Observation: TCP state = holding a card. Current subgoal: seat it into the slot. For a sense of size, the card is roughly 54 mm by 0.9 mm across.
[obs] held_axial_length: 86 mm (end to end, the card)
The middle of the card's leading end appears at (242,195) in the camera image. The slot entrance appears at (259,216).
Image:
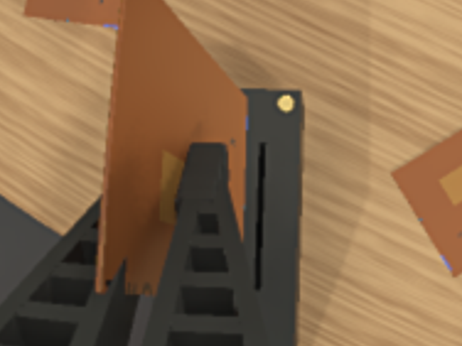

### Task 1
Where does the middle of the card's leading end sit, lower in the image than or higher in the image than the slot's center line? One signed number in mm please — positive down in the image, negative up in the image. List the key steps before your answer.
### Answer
Tip at (242,195), slot at (259,216)
Gap along the axis ≈ 76.2 mm
Pushed straight in, it lands at (266,202)
Its miss has a component of 14.8 px up in the image
Scale that way ≈ 2.67 px/mm
Offset = 14.8 / 2.67 = 5.5 mm
Answer: -5.5

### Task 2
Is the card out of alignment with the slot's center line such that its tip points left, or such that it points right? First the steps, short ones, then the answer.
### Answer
Tip at (242,195)
50 mm back along its center line: (183,161)
If it were straight, that would be at (213,187)
The difference has a component of 31.9 px left
At about 4.97 px/mm, that's 31.9 / 4.97 = 6.4 mm
Its back end leans asin(6.4 / 50) = 7° that way, so its tip points right
Answer: right

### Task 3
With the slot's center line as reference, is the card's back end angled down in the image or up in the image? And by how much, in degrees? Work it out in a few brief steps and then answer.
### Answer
Tip at (242,195)
50 mm back along its center line: (183,161)
If it were straight, that would be at (213,187)
The difference has a component of 25.8 px up in the image
At about 4.99 px/mm, that's 25.8 / 4.99 = 5.2 mm
Its back end leans asin(5.2 / 50) = 6° that way, so its tip points down in the image
Answer: 6 degrees up
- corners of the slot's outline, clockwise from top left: (259,142), (266,142), (260,290), (253,290)
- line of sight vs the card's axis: 16 degrees
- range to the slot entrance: 26.8 cm
